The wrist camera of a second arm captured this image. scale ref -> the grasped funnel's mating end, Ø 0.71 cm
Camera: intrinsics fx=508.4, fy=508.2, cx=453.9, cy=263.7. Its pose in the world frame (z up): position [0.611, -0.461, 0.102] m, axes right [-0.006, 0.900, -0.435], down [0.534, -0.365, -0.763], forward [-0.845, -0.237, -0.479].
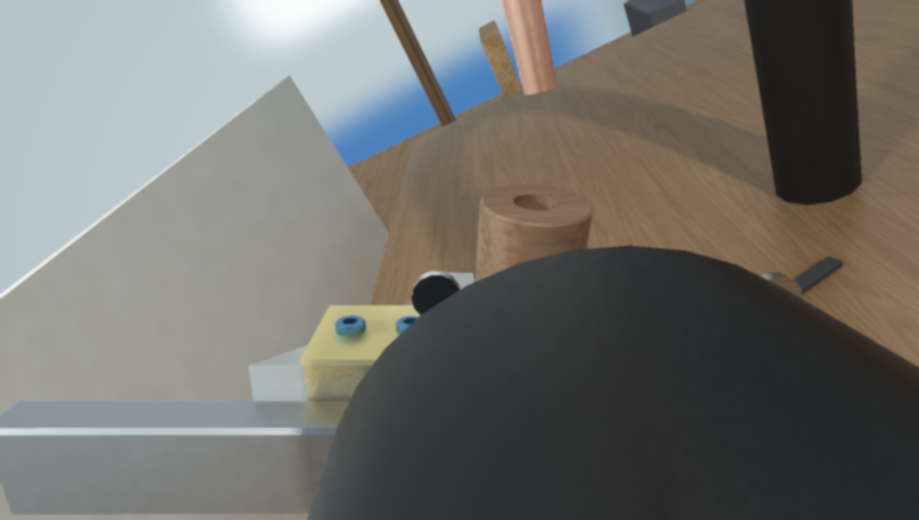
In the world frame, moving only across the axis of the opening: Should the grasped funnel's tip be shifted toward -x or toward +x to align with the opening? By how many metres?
+x, 0.0032 m
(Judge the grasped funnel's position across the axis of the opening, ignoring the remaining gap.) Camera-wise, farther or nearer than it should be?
Farther
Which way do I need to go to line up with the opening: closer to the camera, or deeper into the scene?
Closer to the camera.
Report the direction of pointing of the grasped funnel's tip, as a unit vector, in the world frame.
[0.10, -0.16, -0.98]
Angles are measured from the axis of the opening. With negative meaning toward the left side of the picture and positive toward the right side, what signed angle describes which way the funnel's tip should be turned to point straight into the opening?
-18°
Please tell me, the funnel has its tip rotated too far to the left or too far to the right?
Too far to the right.
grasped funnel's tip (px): (540, 89)
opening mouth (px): (536, 202)
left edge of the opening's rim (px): (513, 200)
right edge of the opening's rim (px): (559, 204)
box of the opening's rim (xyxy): [513, 194, 559, 210]
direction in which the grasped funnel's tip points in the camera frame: [0.29, 0.86, 0.42]
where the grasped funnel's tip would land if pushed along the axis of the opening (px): (529, 196)
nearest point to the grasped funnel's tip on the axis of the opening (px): (548, 92)
